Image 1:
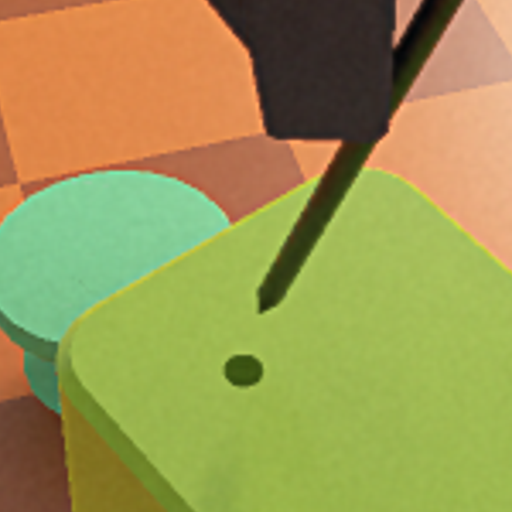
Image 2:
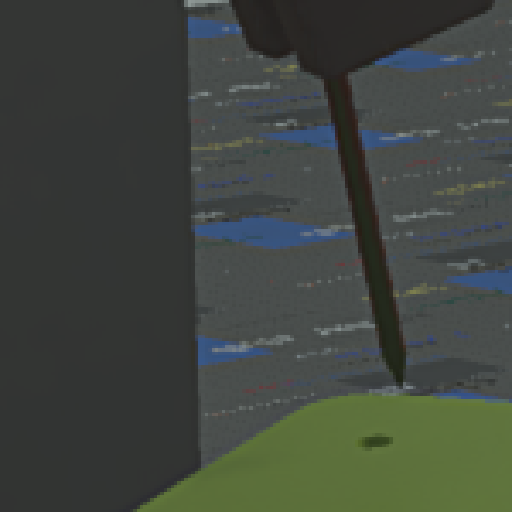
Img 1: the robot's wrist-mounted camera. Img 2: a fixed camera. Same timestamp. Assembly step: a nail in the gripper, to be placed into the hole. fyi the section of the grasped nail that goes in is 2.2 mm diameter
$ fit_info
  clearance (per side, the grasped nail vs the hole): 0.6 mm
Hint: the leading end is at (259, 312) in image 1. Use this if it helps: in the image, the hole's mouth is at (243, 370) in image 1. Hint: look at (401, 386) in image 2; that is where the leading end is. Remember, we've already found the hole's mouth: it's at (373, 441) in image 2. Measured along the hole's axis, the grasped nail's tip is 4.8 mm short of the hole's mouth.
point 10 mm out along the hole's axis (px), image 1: (246, 296)
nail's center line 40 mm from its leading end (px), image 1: (420, 38)
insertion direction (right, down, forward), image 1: [-0.08, 0.66, 0.75]
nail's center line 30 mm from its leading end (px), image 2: (339, 94)
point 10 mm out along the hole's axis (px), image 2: (364, 331)
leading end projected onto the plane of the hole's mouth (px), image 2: (405, 439)
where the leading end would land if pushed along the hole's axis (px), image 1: (258, 346)

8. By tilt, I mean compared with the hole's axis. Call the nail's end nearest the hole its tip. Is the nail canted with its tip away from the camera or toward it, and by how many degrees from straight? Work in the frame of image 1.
Tip away from the camera, 11.3°

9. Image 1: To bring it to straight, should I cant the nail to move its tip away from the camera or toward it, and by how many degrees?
Tip toward the camera, 11.3°

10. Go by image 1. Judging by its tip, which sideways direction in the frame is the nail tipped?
Left

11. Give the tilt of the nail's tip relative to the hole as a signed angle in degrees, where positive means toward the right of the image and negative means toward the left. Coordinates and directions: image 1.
-13.0°

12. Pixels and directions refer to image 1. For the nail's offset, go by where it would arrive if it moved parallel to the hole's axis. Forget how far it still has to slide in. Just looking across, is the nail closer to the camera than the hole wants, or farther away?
farther away
